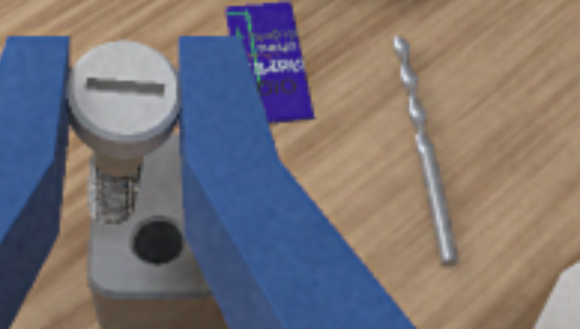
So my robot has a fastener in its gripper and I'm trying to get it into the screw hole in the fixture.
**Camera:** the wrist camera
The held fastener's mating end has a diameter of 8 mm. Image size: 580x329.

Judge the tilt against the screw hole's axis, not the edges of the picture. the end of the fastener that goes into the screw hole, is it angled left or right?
left

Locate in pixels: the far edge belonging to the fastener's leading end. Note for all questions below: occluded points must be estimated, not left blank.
(108, 184)

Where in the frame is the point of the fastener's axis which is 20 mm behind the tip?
(117, 155)

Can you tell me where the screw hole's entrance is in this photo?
(158, 240)

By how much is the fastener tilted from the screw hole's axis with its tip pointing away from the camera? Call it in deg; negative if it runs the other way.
+12

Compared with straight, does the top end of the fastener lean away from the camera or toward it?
toward

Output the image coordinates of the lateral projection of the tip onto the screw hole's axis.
(153, 202)

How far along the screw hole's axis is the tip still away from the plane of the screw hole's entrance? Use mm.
12.5 mm

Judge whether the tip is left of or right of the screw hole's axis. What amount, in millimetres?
7.1 mm left

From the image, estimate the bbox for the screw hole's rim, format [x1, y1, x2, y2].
[133, 218, 183, 261]

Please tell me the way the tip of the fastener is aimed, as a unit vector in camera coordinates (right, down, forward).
[-0.07, 0.46, 0.89]

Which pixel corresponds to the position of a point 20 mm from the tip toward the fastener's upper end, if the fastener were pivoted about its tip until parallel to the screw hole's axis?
(97, 134)

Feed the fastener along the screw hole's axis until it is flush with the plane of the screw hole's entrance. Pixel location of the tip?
(118, 243)
